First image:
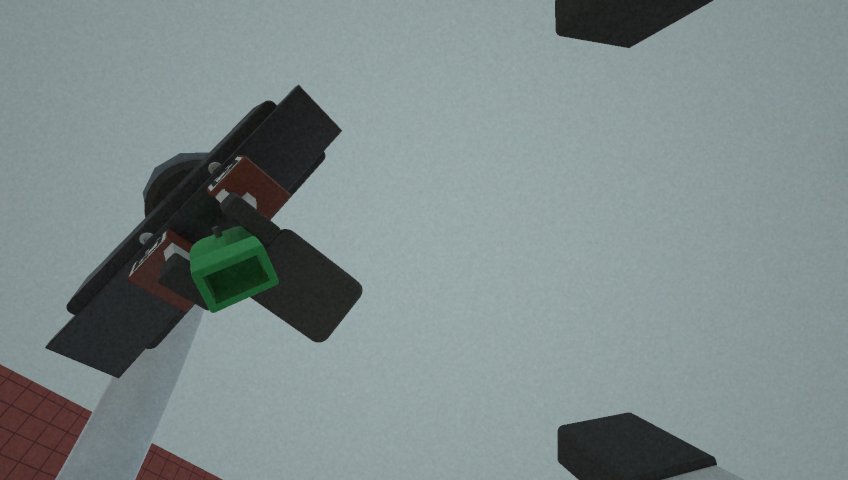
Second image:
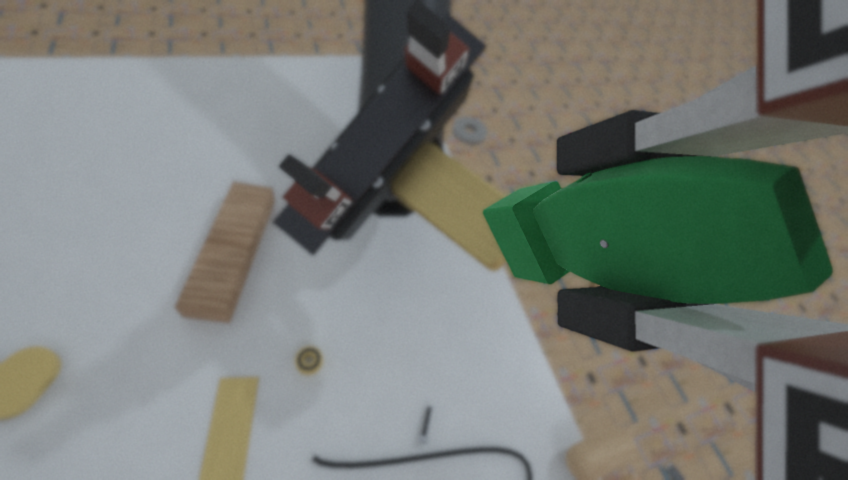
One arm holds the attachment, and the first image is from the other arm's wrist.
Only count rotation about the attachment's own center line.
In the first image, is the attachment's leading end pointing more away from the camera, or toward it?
Toward
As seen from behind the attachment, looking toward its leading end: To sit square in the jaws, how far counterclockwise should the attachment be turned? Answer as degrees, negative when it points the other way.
-28
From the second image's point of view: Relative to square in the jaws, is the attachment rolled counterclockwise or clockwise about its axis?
Counterclockwise
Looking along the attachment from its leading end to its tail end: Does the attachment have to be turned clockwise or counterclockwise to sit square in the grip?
Counterclockwise
